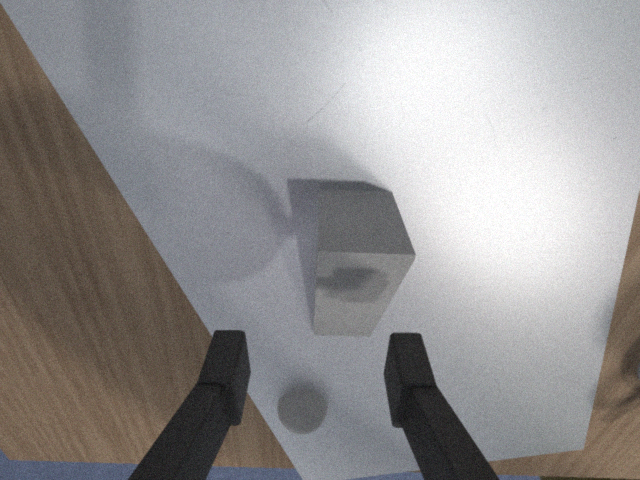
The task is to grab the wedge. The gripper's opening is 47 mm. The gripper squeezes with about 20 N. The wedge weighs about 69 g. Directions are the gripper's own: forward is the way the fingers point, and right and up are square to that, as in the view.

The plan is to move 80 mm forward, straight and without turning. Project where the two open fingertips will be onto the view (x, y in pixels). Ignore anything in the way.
(274, 230) and (363, 232)

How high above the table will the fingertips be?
-16 mm

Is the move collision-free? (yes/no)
no

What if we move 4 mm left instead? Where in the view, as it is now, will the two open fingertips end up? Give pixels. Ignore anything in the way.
(236, 352) and (374, 354)
